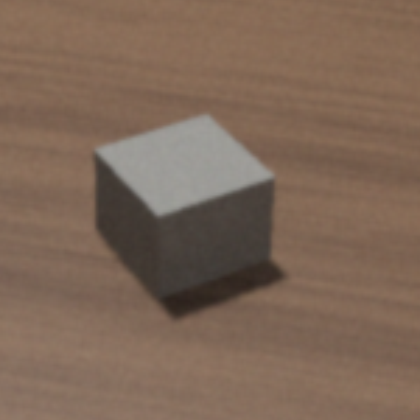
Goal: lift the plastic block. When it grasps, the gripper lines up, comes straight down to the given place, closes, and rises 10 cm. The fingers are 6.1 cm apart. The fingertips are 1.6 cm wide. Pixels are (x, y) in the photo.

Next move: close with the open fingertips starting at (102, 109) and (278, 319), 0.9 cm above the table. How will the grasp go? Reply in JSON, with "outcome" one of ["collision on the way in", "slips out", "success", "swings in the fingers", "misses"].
{"outcome": "success"}
